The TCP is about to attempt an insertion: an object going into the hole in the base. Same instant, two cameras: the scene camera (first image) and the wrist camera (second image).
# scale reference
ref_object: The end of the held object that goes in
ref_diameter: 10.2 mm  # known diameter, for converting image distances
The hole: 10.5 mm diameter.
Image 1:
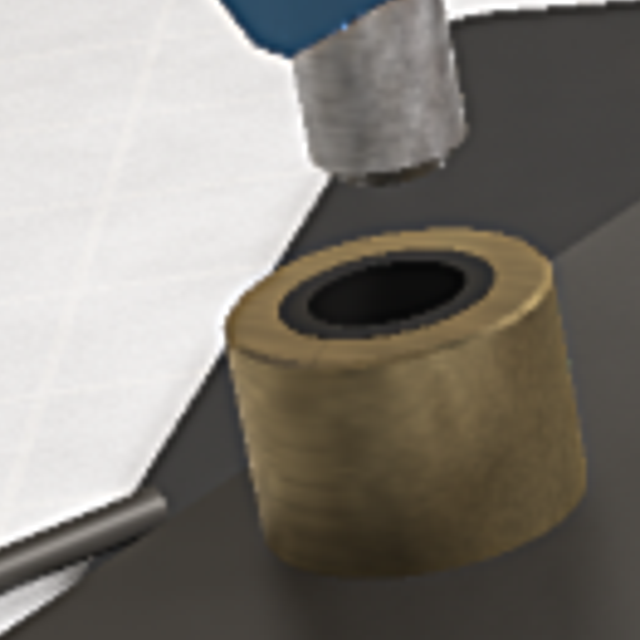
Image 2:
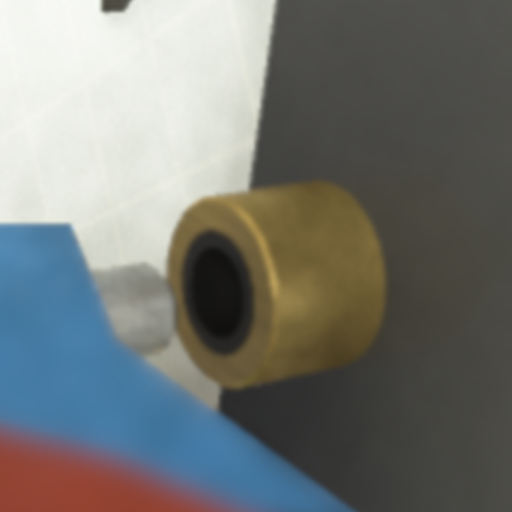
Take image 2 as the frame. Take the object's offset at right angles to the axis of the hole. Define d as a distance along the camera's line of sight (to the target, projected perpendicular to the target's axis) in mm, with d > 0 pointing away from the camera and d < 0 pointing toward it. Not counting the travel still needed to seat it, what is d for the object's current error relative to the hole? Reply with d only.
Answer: -1.9
